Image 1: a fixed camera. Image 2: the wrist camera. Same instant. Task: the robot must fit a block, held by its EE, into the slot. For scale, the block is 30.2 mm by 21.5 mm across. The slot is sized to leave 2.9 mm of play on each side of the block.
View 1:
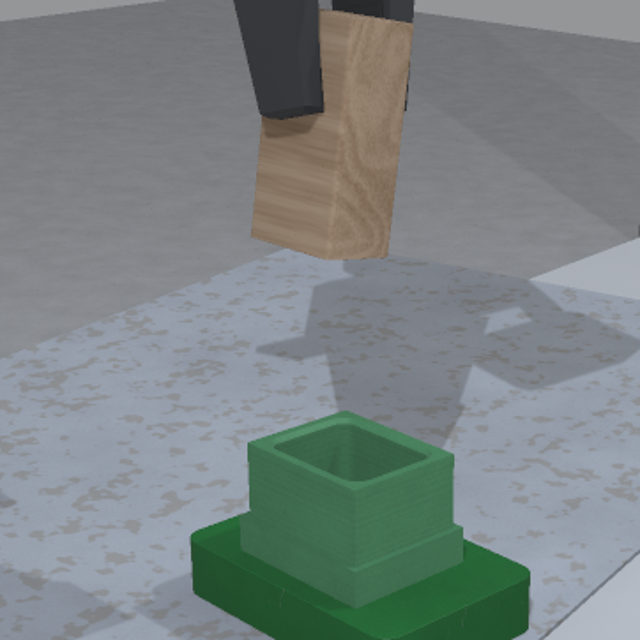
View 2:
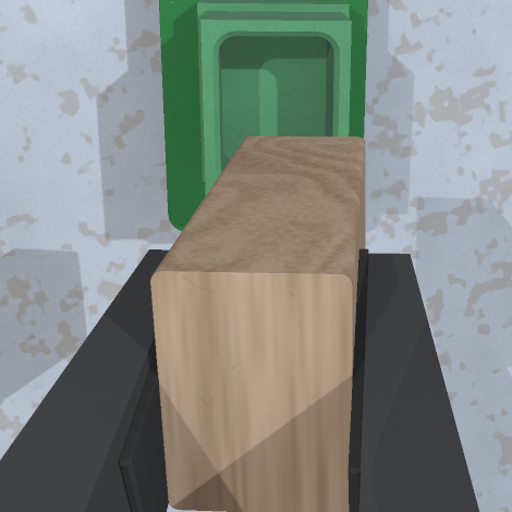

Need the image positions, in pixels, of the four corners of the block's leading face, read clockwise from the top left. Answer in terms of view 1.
[248, 236], [311, 234], [389, 257], [327, 260]

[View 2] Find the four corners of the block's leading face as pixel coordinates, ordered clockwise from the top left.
[242, 136], [365, 136], [365, 296], [249, 293]

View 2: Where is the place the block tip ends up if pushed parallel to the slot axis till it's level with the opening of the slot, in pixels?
[290, 142]

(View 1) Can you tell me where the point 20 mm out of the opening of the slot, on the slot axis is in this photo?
[349, 378]

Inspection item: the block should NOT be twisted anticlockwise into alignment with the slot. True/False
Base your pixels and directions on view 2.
True

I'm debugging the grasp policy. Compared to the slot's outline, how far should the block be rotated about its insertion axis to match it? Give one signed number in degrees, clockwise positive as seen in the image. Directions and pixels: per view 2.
2°

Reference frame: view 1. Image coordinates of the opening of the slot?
[350, 448]

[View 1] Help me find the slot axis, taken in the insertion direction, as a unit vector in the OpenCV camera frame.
[-0.03, 0.93, 0.37]

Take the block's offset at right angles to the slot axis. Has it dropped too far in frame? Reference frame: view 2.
Yes

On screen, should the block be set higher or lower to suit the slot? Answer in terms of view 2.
higher

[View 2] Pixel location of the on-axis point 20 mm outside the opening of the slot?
[280, 132]

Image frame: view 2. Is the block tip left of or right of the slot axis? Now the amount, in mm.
Right, 3.1 mm

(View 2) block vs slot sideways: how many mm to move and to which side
3.1 mm, left

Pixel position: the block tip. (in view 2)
[305, 218]

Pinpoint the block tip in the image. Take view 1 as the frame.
[318, 247]

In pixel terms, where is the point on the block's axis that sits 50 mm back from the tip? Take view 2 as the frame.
[266, 358]

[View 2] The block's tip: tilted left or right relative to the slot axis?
Right

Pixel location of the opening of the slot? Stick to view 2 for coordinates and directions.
[276, 112]

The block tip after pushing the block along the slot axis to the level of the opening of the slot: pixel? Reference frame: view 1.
[322, 443]

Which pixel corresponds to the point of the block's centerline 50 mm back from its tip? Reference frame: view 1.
[339, 50]

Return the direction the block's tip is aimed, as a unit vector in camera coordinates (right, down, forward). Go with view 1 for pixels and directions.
[-0.13, 0.96, 0.25]

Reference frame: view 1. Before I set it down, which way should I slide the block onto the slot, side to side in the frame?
Right

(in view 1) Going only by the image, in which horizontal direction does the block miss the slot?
Leftward
